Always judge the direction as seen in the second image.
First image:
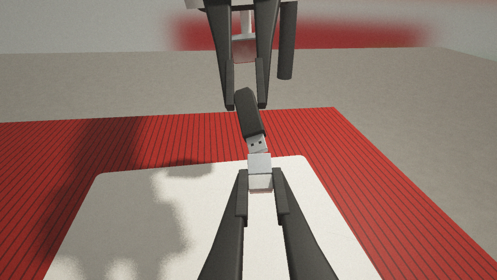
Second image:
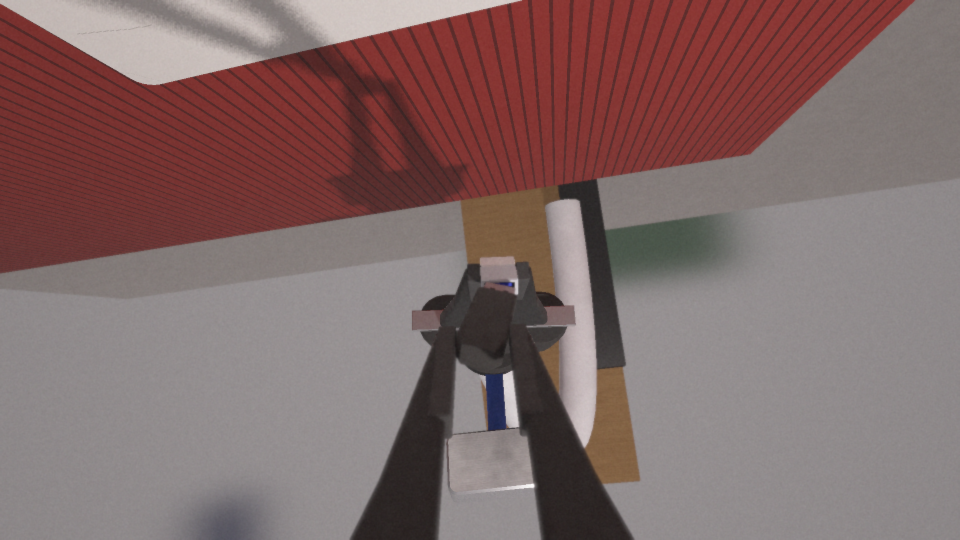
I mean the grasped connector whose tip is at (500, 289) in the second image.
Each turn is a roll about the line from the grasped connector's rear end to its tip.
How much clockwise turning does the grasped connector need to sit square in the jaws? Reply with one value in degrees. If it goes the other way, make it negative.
-10.6
